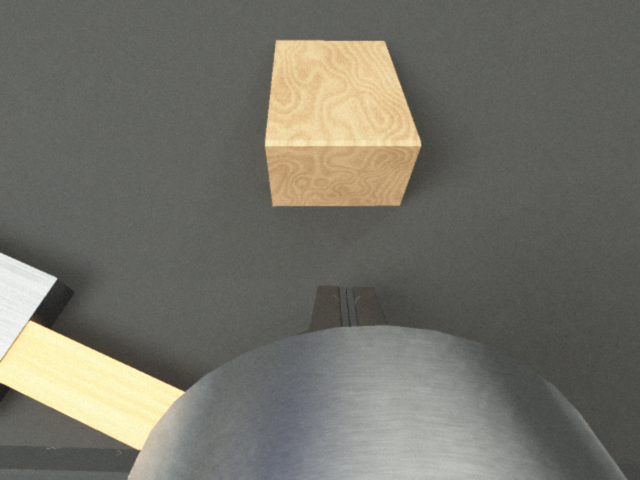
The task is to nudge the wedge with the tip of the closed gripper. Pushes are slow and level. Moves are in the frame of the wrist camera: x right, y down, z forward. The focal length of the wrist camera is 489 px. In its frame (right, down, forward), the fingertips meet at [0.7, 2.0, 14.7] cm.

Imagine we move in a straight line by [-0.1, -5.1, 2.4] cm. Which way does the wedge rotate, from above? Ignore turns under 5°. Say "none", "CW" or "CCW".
none

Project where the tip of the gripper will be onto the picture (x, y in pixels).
[337, 150]

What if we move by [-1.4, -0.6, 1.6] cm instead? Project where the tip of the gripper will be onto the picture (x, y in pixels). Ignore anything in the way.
[299, 280]

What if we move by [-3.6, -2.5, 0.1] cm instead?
[224, 221]

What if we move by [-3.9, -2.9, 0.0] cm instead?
[213, 211]

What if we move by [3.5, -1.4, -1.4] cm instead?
[475, 261]

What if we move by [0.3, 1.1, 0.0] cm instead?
[355, 342]
